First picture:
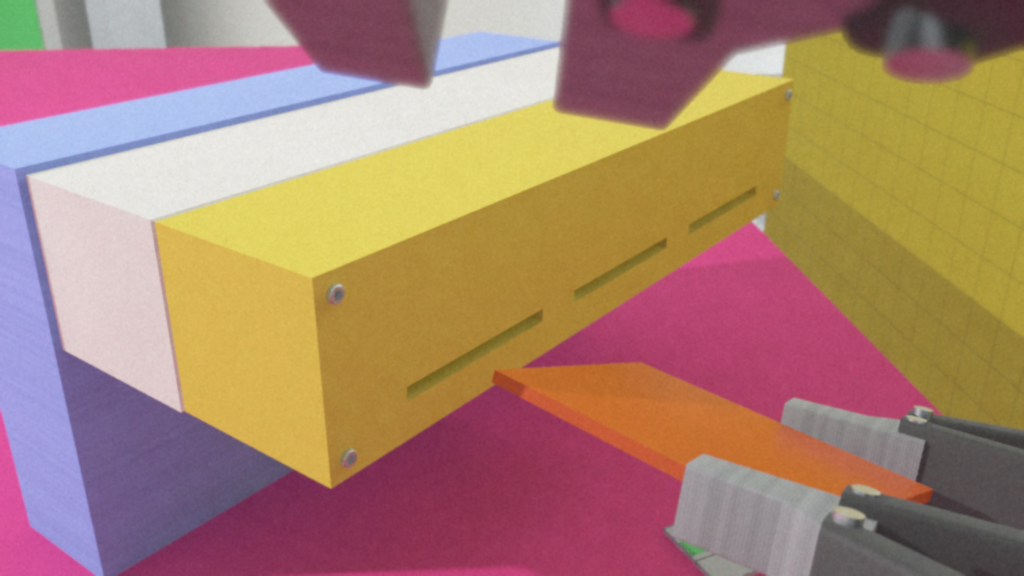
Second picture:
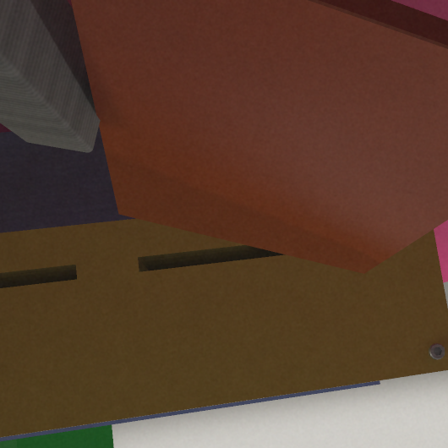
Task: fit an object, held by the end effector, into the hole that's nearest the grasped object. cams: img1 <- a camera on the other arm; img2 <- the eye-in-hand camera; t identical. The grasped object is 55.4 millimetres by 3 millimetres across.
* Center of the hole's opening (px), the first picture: (480, 351)
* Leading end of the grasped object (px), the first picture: (571, 371)
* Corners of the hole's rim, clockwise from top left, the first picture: (406, 387), (542, 308), (542, 321), (407, 401)
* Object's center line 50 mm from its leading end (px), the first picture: (746, 453)
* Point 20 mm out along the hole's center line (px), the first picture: (541, 374)
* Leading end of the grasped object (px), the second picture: (248, 239)
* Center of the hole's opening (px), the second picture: (244, 252)
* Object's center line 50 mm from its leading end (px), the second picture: (299, 142)
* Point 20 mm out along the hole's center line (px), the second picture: (242, 232)
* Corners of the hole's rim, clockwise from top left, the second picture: (137, 257), (343, 233), (346, 247), (139, 271)
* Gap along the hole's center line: 30 mm
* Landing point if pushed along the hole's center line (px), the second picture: (249, 268)
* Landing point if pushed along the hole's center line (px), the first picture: (477, 337)
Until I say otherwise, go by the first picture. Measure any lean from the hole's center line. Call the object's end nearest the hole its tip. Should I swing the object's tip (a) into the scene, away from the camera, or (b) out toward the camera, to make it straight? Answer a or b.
b
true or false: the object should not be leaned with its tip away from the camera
true
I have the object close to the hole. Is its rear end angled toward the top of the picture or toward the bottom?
Bottom
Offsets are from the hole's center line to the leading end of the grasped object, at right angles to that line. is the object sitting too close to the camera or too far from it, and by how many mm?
too close to the camera, 3 mm
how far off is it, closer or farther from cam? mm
closer, 3 mm
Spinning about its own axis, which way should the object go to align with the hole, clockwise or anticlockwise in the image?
It should go anticlockwise.
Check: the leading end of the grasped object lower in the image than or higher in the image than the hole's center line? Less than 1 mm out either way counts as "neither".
Higher
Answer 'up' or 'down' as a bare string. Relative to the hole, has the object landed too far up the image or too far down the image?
up
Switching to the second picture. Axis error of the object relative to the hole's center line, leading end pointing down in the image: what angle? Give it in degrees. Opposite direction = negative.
0.9
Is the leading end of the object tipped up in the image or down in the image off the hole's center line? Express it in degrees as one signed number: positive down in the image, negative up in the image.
0.9
